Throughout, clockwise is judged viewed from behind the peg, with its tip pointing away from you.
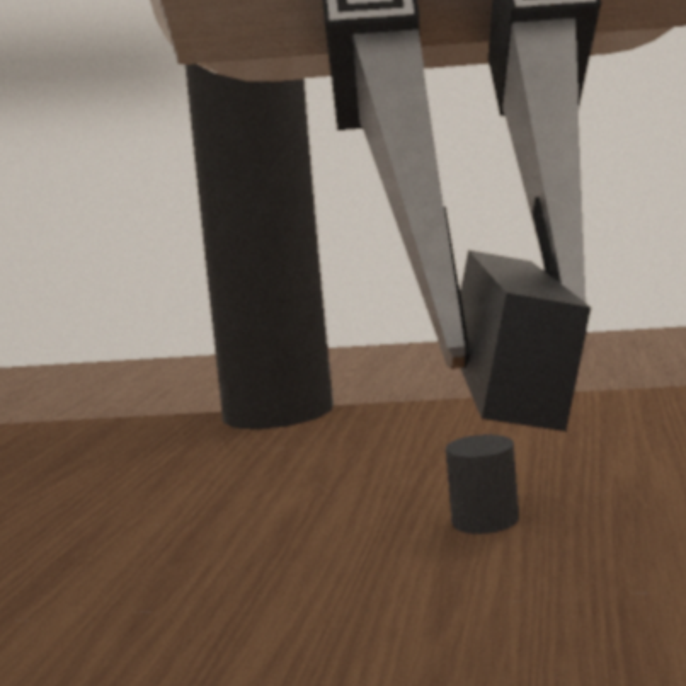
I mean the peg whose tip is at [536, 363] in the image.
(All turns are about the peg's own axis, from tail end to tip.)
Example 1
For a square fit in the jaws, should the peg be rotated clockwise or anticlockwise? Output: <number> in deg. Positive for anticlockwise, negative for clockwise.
-16
